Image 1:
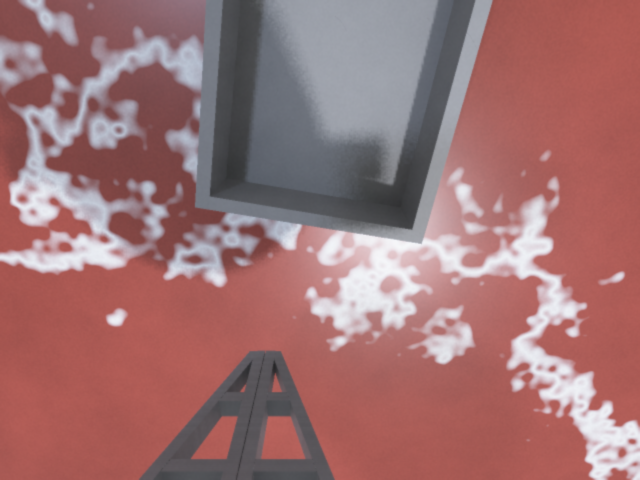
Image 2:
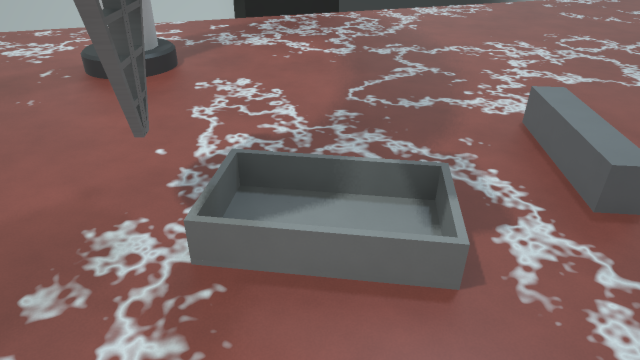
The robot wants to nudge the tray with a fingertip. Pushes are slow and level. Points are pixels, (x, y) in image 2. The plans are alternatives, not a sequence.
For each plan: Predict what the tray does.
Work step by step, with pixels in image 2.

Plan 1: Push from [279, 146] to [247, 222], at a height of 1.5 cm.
Center of mass: [329, 216]
Looking along the push, its line passes 3.6 cm right of the center of mass.
Pushing on the right turns it counterclockwise.
Answer: It slides, and turns counterclockwise by about 40° (seen from above).

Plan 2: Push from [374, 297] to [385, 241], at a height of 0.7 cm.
Center of mass: [329, 216]
Looking along the push, its line passes 2.8 cm right of the center of mass.
Pushing on the right turns it counterclockwise.
Answer: It slides, and turns counterclockwise by about 20° (seen from above).
